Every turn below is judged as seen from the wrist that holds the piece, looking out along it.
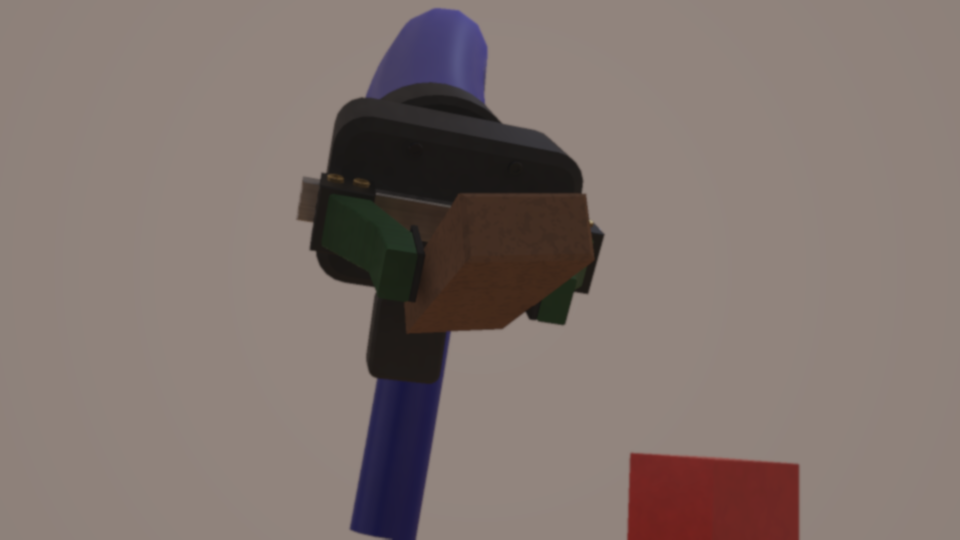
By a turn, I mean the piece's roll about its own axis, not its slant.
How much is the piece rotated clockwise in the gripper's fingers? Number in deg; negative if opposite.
11
